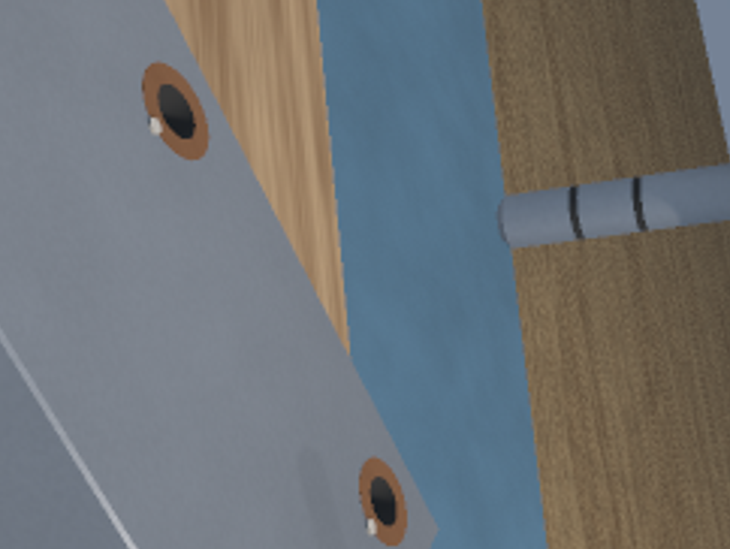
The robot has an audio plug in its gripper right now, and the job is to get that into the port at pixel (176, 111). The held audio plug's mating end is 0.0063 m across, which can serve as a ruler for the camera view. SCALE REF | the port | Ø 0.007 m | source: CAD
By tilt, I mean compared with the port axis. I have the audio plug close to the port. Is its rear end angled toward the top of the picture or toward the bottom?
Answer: Bottom
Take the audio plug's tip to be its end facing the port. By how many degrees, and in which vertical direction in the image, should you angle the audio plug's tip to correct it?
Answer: 11° down
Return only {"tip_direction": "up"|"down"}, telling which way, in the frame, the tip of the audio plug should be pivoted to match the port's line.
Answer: {"tip_direction": "down"}
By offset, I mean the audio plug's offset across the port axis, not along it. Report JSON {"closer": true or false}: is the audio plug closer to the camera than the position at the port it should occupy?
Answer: {"closer": false}
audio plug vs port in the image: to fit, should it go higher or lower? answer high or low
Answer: high
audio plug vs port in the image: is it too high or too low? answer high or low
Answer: low
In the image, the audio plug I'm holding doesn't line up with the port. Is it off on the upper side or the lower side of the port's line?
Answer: lower
